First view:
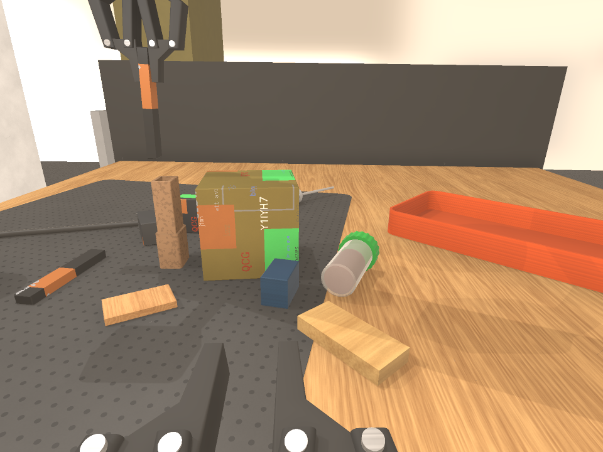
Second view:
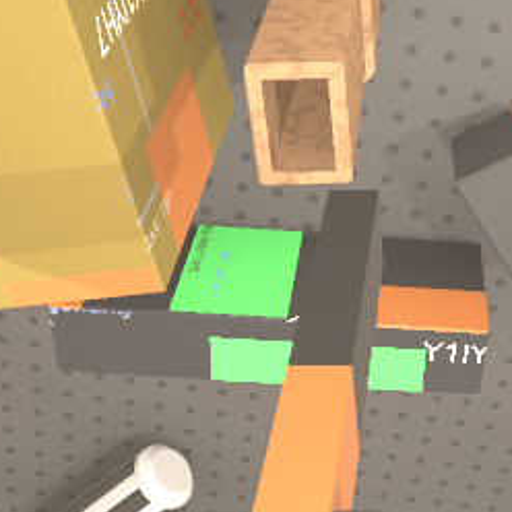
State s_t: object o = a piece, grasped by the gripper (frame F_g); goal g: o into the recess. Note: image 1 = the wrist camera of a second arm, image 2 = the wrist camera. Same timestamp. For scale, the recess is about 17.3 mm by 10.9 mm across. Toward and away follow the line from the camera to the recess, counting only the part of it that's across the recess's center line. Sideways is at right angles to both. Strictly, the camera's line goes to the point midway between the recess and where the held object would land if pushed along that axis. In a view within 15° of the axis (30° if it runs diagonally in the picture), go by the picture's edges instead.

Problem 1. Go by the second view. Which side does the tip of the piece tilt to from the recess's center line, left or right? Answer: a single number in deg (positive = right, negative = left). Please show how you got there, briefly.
Tip at (357, 226)
50 mm back along its center line: (313, 469)
If it were straight, that would be at (332, 469)
The difference has a component of 18.9 px left
At about 8.89 px/mm, that's 18.9 / 8.89 = 2.1 mm
Its back end leans asin(2.1 / 50) = 2° that way, so its tip points right
So: 2
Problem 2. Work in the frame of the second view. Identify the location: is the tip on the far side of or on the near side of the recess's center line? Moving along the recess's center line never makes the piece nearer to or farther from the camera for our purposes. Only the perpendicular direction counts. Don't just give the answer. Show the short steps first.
The second view: tip at (357, 226), recess at (299, 126)
The first view: tip at (154, 157), recess at (164, 178)
Let g be the gap along the axis, d the offset away from the second view's camera, and s the offset to the right in the second view
s ≈ 11.6 mm
In the second view it looks 13.1 mm out along the axis: 0.47 g + 0.88 d - 0.07 s = 13.1
In the first view it looks 18.3 mm out along the axis: 0.98 g + 0.18 d + 0.11 s = 18.3
Solving: g = 16.0 mm, d = 7.2 mm
So: far side
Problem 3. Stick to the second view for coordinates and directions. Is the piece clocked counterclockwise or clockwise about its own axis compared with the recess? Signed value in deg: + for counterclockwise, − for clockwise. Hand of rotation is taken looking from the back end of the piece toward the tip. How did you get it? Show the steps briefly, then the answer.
Across its tip, its midline runs from (336, 226) to (377, 226)
Matched to the recess, that would run from (336, 226) to (377, 226)
So it's rolled about 0°
So: 0
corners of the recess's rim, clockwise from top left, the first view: (154, 180), (161, 176), (174, 176), (167, 180)
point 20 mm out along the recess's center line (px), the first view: (161, 154)
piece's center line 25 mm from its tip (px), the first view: (152, 127)
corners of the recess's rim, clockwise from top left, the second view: (260, 79), (328, 78), (336, 171), (272, 172)
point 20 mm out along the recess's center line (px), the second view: (285, 189)
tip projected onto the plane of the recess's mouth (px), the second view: (362, 174)
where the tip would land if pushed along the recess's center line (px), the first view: (157, 176)
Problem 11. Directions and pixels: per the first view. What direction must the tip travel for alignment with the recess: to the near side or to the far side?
near side
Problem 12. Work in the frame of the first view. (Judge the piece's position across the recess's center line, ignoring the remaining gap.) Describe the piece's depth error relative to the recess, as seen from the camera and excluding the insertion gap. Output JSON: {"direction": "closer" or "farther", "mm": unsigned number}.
{"direction": "farther", "mm": 12.3}
